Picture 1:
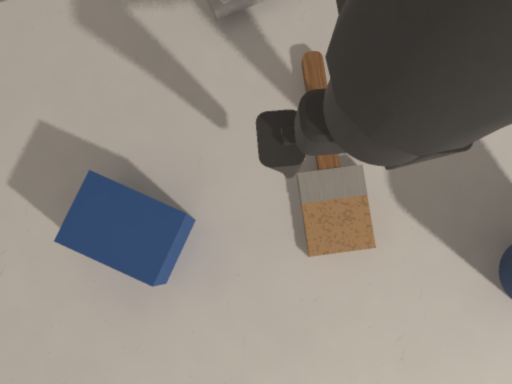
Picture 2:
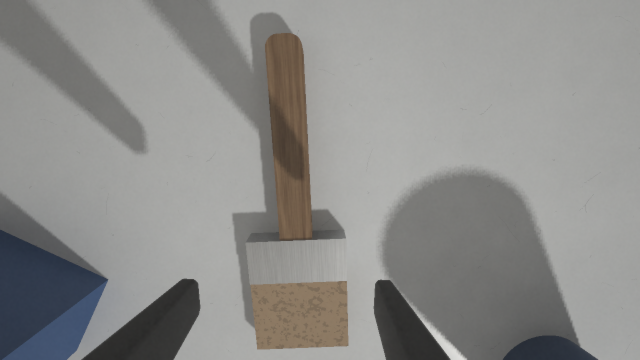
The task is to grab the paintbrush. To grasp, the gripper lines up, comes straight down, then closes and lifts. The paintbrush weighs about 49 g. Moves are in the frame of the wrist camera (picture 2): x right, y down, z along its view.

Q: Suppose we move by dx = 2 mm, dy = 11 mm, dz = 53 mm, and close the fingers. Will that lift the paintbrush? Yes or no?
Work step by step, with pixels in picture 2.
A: Open fingertips: [242, 275] and [360, 276]
Their height above the table: 7 mm
Way in: clear.
The fingers overlap it by 6 mm from their tips.
Width at the pads: 56 mm
Once gripped, the pads press on it head-on.
Weight: about 49 g
Center of mass: [297, 241], 22 mm horizontally from the middle of where it's gripped
The pads can hold that.
Answer: Yes

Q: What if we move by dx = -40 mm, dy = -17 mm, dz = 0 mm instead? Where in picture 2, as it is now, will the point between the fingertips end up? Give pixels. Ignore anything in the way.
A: [185, 253]

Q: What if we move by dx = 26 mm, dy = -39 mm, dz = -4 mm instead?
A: [354, 199]

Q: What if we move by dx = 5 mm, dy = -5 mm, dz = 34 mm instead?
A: [305, 259]

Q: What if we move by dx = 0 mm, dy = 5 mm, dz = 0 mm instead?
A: [287, 308]

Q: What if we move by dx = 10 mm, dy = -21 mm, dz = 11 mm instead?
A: [312, 237]

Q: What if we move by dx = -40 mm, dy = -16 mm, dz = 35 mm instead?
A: [219, 238]

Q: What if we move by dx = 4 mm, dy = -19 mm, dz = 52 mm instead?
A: [304, 226]
